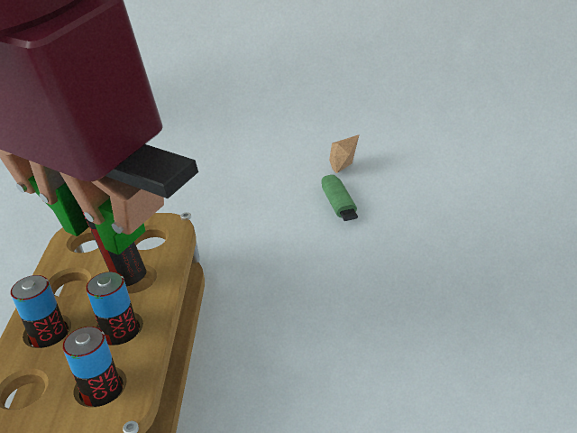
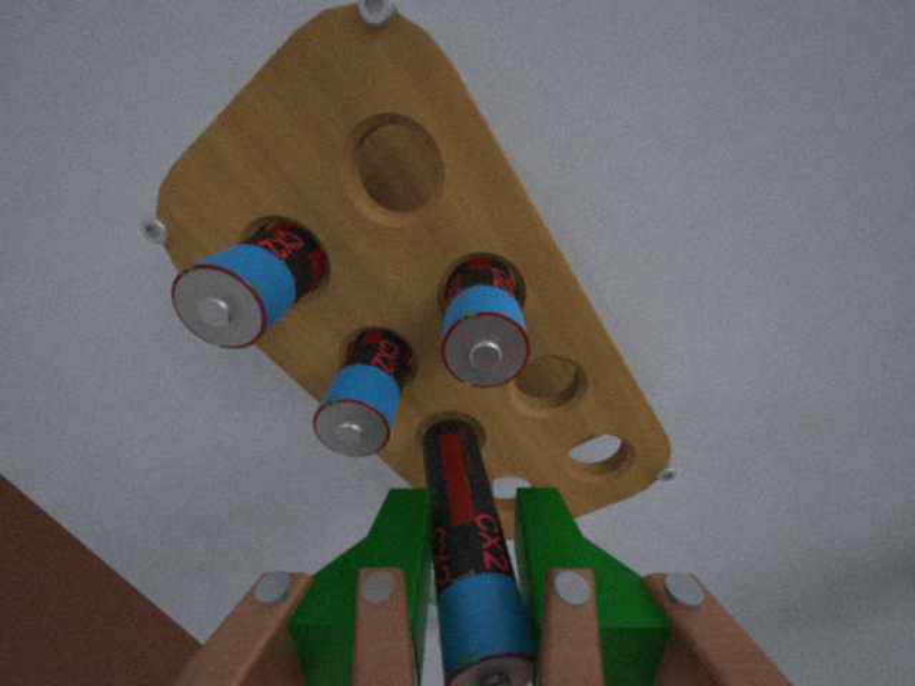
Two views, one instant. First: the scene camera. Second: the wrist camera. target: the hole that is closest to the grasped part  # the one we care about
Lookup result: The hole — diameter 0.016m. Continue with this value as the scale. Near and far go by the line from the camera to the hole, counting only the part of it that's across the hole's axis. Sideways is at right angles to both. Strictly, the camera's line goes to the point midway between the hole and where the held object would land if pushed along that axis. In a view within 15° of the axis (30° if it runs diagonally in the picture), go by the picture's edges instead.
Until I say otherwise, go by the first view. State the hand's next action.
Swing the grasped part's tail end 6° to the right and 8° toward the viewer, pivoting on its leading end. Move the grasped part 1 mm to the right and 1 mm away from the viewer. Then guide it straight in.
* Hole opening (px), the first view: (134, 278)
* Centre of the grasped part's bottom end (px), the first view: (130, 277)
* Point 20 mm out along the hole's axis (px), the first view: (124, 242)
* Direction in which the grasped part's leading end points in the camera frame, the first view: [0.23, 0.84, 0.49]
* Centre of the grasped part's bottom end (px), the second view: (449, 439)
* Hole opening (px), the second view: (450, 438)
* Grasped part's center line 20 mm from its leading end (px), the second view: (461, 504)
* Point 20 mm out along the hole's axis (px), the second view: (446, 502)
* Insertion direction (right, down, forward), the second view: [0.03, -0.49, 0.87]
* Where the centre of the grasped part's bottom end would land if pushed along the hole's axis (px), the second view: (449, 433)
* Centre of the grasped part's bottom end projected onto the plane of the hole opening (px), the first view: (131, 281)
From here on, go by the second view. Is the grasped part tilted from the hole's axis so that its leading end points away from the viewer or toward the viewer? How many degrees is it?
2° away
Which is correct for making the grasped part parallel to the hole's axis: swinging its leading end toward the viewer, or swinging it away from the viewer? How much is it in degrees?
2° toward
